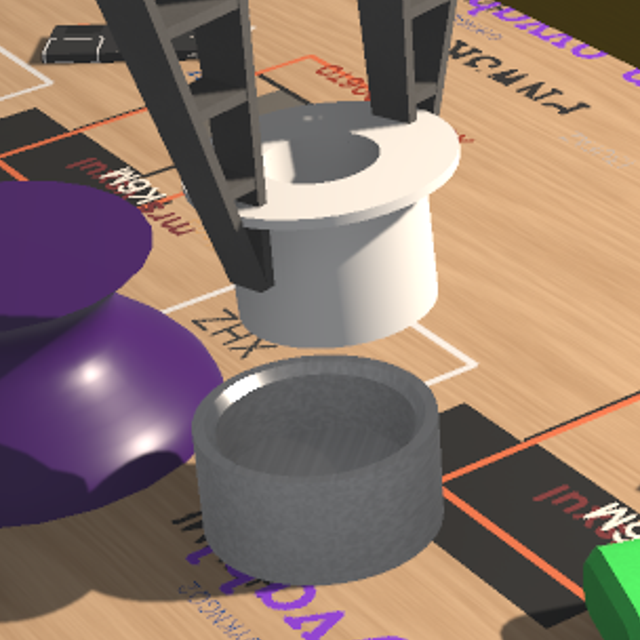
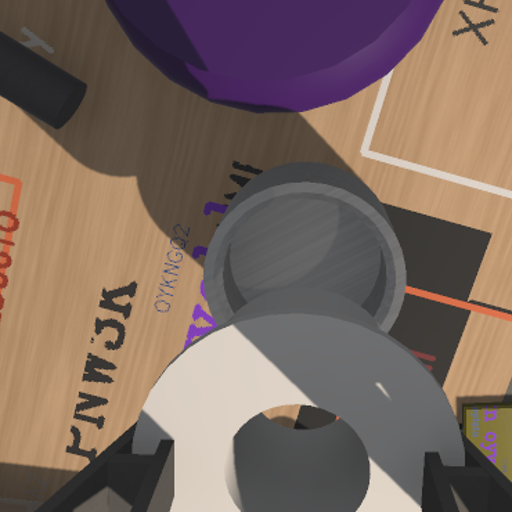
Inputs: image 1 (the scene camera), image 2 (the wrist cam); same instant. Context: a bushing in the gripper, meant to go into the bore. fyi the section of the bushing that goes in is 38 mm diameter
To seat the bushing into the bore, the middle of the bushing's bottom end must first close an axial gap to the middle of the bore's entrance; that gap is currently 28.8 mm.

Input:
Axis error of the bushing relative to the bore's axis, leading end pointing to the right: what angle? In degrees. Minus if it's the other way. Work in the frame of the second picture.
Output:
+1
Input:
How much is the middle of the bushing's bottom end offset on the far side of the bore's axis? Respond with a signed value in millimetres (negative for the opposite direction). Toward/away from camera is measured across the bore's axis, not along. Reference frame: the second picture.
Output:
+8.9
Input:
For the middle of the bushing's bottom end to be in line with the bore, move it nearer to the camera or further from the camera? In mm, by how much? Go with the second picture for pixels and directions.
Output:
Nearer, 8.9 mm
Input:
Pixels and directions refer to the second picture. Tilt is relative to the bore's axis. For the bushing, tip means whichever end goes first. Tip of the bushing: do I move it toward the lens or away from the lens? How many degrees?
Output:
Toward the lens, 3°
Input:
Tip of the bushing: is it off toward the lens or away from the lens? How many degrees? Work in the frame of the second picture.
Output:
Away from the lens, 3°
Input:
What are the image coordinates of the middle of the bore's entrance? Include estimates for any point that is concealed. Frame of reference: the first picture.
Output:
[314, 416]
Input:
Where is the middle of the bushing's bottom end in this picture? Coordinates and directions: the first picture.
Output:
[338, 300]
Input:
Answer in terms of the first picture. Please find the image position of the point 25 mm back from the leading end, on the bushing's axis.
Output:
[322, 179]
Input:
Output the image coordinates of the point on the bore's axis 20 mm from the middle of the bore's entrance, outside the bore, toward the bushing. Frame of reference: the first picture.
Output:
[306, 328]
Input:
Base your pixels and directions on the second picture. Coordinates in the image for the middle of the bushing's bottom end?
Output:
[302, 378]
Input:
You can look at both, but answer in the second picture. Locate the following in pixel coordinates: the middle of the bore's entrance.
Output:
[304, 280]
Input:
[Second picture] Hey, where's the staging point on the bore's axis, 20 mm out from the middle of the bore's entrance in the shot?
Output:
[303, 317]
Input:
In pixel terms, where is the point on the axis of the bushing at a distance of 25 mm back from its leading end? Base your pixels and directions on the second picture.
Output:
[298, 454]
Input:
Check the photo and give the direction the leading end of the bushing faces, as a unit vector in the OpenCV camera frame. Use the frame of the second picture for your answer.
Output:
[0.03, -0.17, 0.99]
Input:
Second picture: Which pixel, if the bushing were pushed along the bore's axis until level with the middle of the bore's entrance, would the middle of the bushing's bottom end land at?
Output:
[304, 314]
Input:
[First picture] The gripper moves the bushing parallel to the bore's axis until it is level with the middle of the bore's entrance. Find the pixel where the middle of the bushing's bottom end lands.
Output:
[348, 429]
